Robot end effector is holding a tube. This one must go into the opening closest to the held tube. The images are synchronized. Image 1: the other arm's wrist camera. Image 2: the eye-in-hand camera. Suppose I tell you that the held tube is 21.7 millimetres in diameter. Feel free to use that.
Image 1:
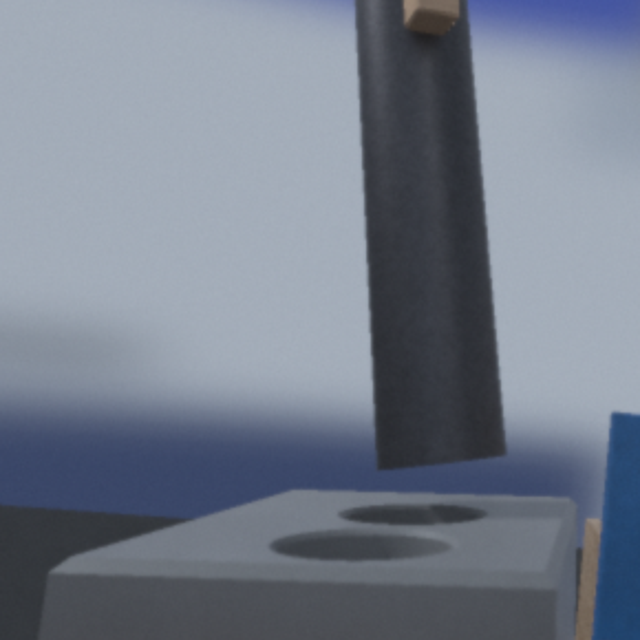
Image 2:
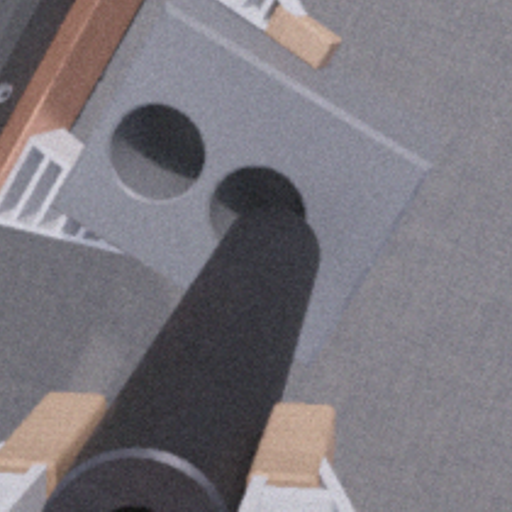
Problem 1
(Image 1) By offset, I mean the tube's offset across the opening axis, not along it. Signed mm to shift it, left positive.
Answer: 4.1 mm
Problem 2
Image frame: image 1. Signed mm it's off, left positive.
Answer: -4.1 mm
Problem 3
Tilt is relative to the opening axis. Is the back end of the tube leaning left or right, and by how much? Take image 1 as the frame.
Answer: Left, 7°
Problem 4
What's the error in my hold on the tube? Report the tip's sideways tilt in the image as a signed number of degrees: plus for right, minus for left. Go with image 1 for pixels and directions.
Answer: 7°
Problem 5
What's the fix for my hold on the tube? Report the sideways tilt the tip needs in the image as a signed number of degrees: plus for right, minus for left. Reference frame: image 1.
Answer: -7°
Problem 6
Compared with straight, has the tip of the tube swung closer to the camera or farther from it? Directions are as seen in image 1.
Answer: closer
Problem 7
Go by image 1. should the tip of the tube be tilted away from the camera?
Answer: yes
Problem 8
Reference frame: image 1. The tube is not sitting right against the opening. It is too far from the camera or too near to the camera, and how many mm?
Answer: Too far from the camera, by 6.6 mm.
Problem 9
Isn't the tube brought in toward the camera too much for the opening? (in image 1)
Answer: No
